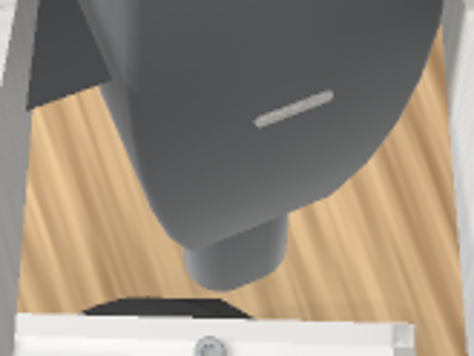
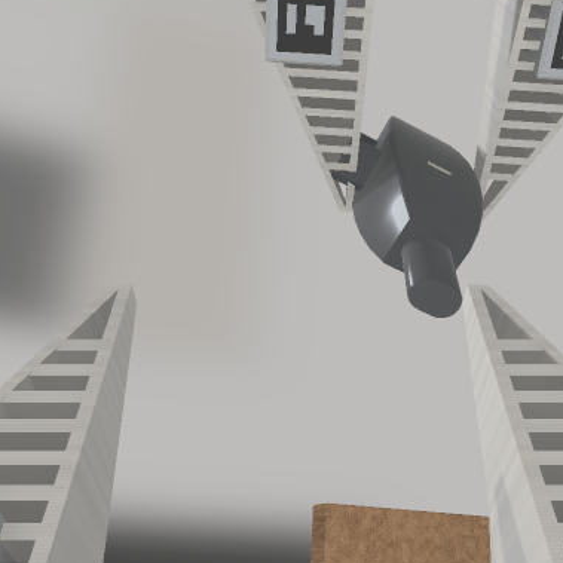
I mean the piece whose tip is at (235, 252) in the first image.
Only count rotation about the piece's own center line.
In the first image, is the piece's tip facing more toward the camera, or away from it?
away
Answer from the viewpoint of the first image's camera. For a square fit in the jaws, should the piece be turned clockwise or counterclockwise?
clockwise
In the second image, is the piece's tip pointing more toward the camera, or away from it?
toward
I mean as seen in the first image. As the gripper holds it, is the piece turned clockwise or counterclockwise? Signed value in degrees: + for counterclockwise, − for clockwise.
24
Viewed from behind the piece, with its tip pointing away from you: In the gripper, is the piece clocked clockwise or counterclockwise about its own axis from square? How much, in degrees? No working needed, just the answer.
counterclockwise, 24 degrees
